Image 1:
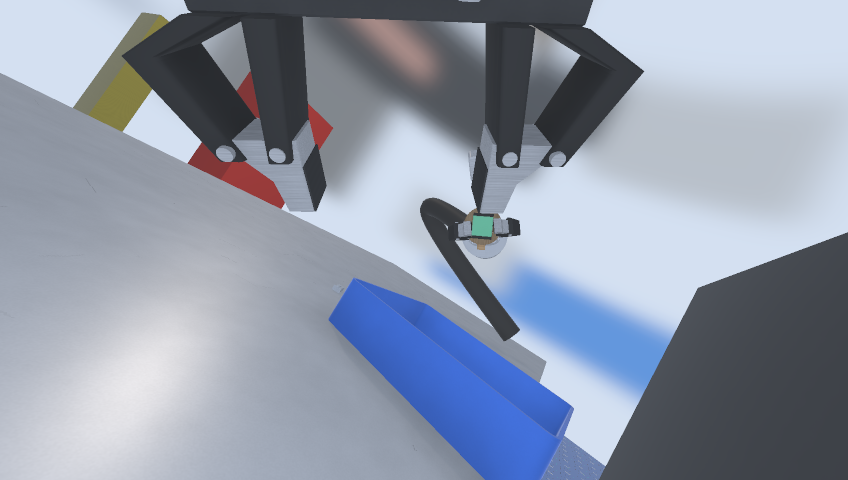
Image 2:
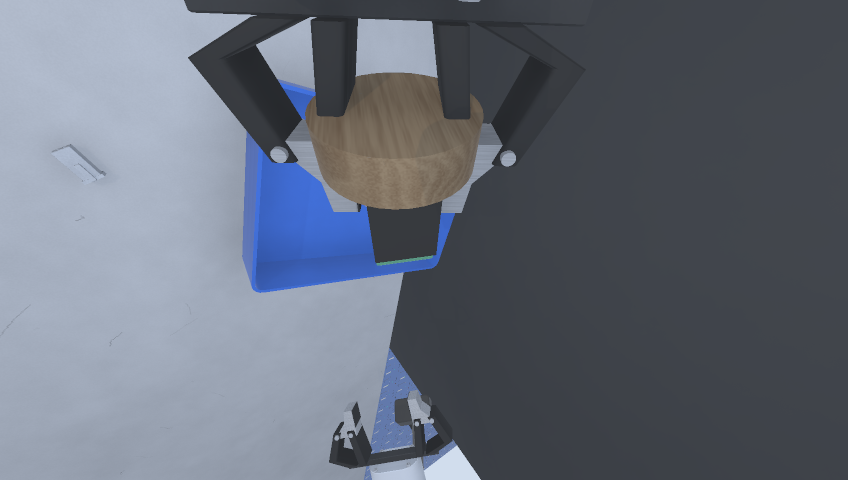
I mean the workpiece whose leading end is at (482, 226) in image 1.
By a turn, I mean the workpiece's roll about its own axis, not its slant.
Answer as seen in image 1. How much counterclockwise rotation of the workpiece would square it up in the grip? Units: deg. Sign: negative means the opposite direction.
10

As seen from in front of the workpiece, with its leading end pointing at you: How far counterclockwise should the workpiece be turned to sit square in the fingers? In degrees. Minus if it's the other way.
10

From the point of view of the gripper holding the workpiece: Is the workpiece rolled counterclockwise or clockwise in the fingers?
Counterclockwise
